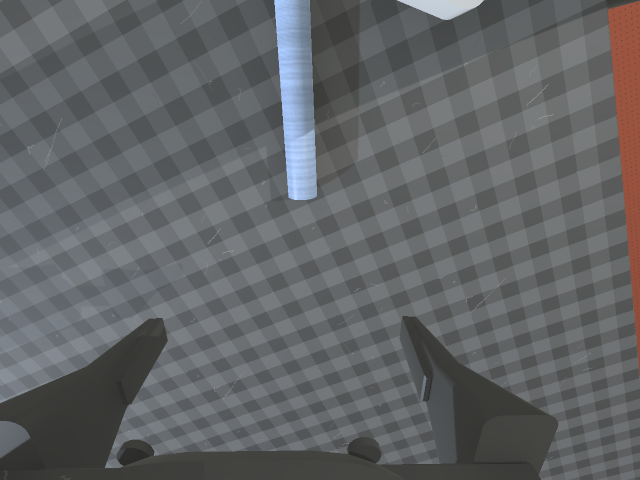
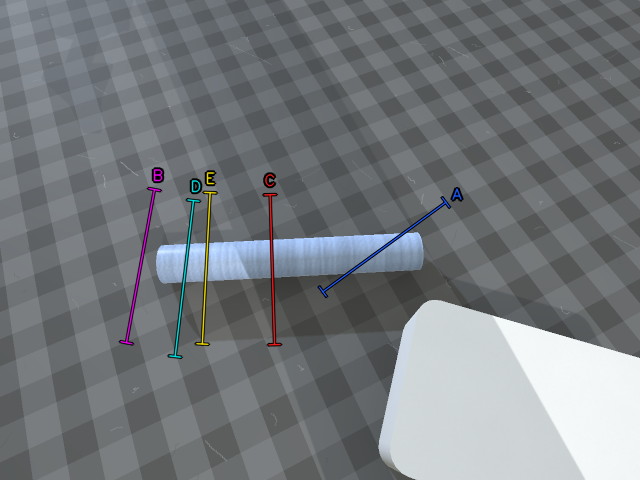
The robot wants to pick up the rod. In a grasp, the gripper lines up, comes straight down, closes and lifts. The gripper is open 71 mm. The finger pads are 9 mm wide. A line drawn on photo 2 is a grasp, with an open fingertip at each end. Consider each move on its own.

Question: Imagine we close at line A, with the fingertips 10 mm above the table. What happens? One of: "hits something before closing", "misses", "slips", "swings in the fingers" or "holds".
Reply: slips

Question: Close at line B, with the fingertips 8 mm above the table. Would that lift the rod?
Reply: No.
